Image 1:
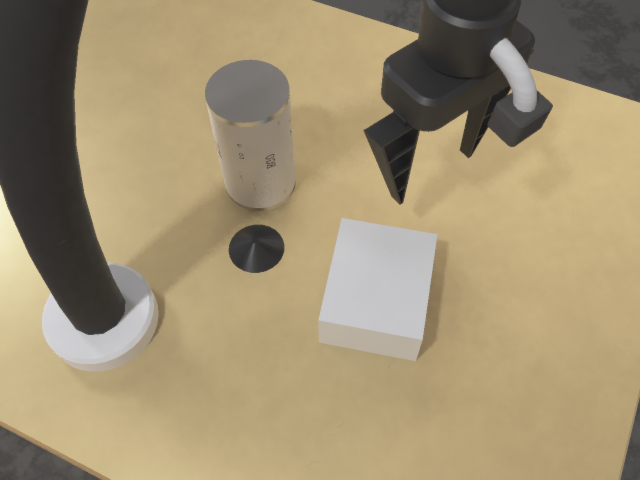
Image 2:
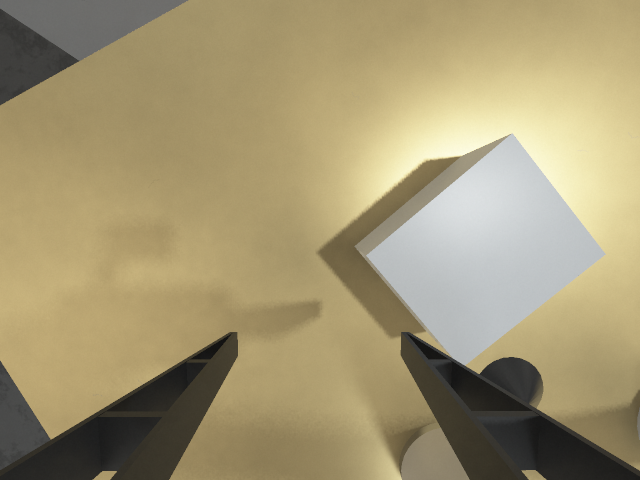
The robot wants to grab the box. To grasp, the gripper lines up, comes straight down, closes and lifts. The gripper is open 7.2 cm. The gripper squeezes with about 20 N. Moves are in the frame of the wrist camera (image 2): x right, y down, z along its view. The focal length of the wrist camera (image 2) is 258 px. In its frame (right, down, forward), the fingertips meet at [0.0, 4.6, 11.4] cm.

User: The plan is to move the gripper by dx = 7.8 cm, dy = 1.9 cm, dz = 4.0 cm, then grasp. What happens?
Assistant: It slips out as the fingers close.

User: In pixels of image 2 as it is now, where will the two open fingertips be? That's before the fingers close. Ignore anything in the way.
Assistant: [389, 347] and [509, 347]

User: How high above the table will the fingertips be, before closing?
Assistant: 2.7 cm

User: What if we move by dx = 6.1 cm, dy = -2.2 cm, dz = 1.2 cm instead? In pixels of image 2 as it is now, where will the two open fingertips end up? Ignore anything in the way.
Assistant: [371, 288] and [518, 288]

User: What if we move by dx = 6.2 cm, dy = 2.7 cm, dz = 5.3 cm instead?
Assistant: [359, 353] and [470, 352]

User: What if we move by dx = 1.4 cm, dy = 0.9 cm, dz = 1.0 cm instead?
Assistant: [273, 353] and [422, 353]

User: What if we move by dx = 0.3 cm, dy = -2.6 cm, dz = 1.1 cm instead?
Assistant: [251, 280] and [400, 280]

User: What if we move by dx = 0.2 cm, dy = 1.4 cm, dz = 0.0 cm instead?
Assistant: [243, 376] and [406, 376]

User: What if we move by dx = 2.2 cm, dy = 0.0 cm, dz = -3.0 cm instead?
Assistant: [275, 380] and [495, 380]

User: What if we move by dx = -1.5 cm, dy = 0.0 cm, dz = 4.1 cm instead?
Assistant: [233, 316] and [353, 316]
